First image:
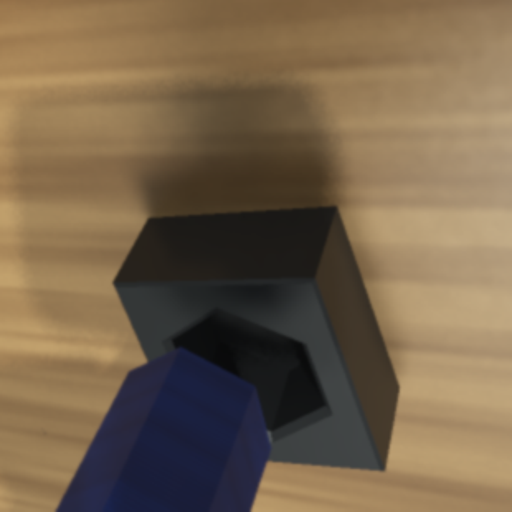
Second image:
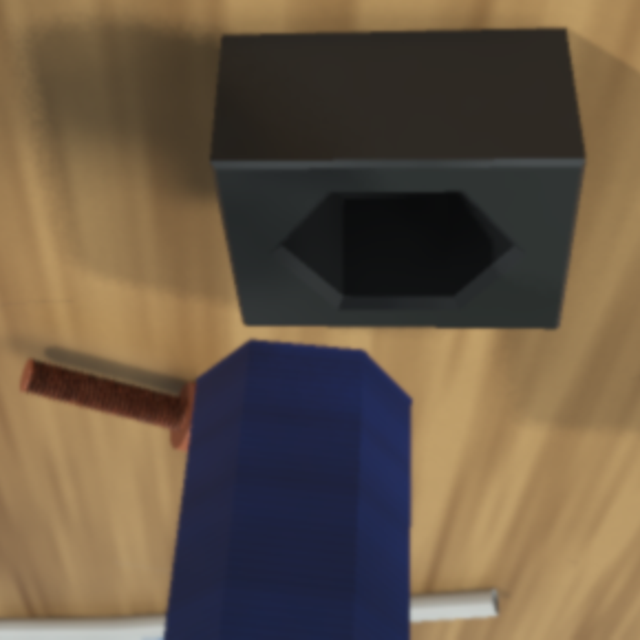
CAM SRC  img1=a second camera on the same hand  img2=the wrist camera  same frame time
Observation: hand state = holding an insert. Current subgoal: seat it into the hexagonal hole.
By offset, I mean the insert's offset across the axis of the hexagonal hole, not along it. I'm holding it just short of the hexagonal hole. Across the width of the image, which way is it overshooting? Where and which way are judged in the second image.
To the left.
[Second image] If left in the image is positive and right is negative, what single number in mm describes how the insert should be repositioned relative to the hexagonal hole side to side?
-7 mm
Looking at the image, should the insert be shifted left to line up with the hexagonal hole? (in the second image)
No
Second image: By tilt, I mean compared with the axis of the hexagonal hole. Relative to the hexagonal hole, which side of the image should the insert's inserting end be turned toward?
Left
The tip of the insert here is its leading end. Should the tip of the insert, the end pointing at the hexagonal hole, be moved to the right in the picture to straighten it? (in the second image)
No
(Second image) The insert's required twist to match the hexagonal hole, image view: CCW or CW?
CCW
